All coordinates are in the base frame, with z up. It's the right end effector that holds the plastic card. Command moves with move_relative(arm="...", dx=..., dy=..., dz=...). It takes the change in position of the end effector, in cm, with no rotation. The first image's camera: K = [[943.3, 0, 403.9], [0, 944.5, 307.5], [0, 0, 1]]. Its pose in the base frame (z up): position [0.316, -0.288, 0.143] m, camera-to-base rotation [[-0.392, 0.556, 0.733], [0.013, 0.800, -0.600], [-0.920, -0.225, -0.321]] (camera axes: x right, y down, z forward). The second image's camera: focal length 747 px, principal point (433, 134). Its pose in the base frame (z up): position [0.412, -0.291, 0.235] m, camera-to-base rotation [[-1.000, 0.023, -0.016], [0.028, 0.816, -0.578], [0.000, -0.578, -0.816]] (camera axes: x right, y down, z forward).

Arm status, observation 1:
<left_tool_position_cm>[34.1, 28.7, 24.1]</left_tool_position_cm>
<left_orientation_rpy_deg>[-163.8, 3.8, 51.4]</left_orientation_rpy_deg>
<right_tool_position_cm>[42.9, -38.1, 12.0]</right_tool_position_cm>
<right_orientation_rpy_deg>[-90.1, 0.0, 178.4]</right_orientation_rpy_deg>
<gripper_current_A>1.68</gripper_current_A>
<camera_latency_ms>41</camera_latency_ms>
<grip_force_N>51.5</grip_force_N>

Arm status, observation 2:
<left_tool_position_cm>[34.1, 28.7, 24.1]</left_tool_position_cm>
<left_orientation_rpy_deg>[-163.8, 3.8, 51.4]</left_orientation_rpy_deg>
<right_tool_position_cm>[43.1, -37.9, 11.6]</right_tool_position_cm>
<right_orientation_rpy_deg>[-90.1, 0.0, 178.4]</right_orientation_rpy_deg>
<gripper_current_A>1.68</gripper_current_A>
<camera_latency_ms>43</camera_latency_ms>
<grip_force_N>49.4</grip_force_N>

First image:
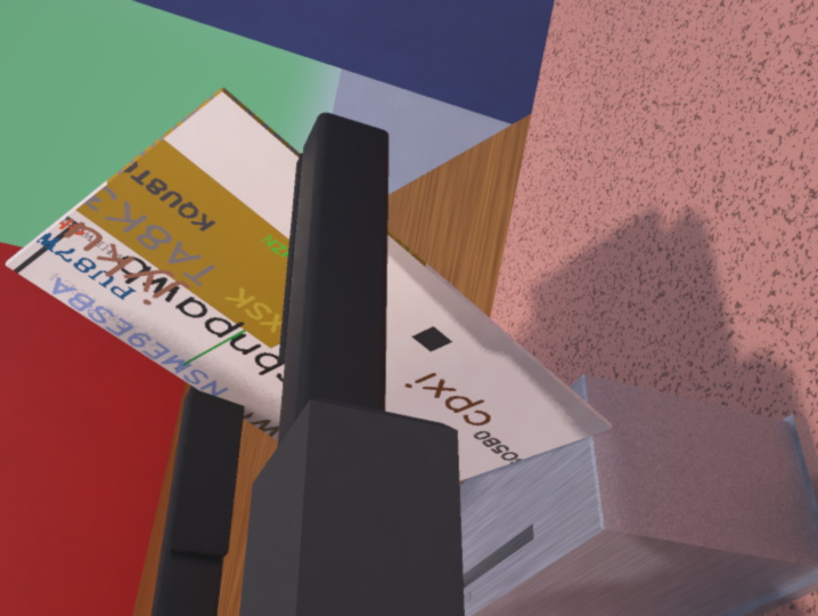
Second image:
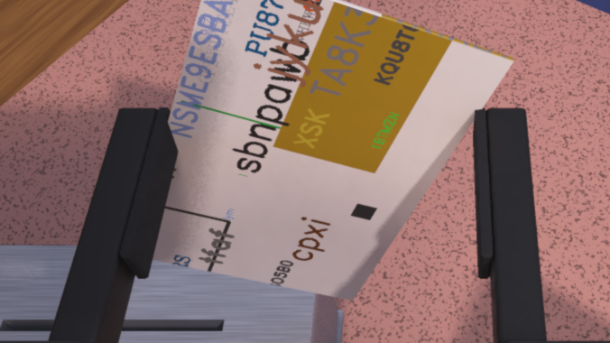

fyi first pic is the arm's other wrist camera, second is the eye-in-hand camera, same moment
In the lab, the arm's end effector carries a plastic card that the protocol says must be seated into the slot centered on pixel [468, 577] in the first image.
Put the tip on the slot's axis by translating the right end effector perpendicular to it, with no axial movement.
move_relative(arm="right", dx=3.6, dy=0.6, dz=0.0)
